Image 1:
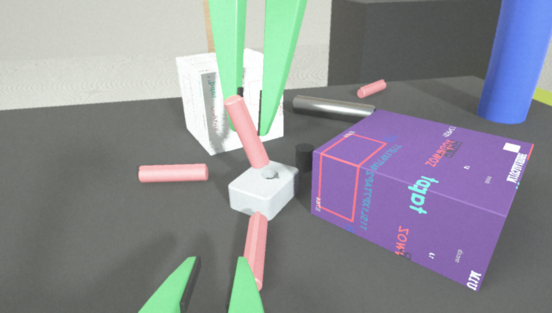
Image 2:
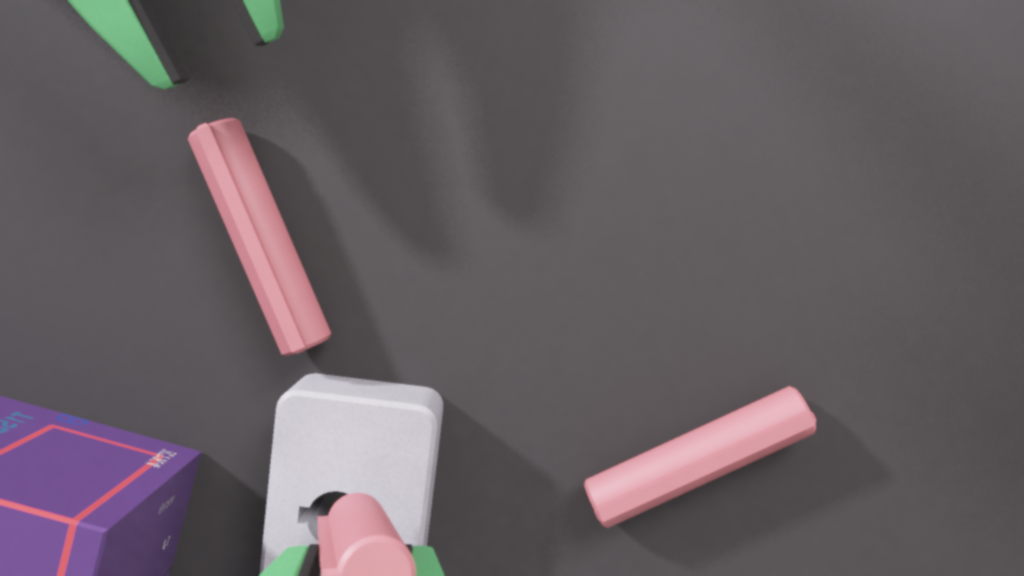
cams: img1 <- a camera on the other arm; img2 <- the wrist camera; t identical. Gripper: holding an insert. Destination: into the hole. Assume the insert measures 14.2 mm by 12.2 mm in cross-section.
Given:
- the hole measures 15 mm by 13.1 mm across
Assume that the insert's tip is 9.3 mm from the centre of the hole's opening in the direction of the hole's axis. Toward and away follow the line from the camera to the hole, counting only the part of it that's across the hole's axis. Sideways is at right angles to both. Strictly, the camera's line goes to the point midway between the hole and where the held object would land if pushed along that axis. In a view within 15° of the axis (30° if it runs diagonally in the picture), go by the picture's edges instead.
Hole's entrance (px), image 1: [269, 174]
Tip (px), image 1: [260, 164]
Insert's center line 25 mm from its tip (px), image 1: [247, 136]
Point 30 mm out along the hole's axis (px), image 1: [268, 138]
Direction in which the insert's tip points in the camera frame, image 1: [0.31, 0.79, 0.53]
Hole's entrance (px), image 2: [335, 519]
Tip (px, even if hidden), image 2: [356, 521]
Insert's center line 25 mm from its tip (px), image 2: [364, 542]
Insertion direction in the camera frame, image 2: [0.00, -0.10, 0.99]
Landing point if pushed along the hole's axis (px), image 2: [363, 505]
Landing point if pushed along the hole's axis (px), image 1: [260, 175]
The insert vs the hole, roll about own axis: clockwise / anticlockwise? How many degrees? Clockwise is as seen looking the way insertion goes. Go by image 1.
7.2 deg anticlockwise
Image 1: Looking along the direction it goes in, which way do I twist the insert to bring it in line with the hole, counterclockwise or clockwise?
Twist it 7.2° clockwise.
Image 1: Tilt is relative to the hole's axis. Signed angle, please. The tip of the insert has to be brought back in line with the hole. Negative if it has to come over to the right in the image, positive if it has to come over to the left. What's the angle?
17.3°
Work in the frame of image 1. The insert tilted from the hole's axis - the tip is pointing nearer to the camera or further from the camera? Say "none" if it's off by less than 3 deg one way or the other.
Further
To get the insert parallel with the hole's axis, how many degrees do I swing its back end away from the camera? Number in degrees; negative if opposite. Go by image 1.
4.8
